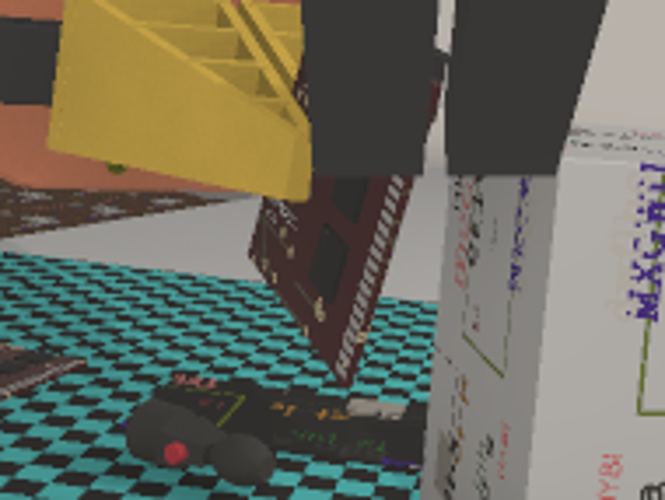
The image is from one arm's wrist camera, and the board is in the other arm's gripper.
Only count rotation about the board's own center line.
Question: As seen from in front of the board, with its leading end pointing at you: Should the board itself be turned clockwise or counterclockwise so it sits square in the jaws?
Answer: counterclockwise

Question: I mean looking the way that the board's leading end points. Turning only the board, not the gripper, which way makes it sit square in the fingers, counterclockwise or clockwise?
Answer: clockwise

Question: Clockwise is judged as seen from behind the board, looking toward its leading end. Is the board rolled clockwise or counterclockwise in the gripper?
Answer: counterclockwise

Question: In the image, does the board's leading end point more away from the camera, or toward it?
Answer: toward

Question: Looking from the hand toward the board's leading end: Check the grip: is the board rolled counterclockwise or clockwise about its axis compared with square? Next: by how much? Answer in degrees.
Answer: 4° counterclockwise
